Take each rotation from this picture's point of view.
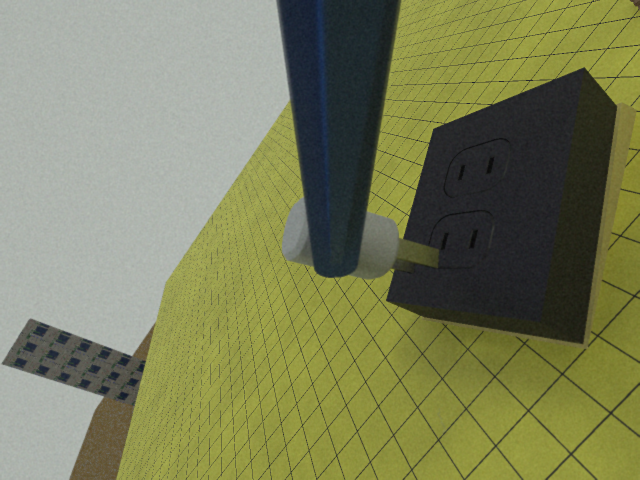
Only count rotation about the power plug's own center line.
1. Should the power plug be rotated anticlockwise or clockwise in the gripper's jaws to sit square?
anticlockwise
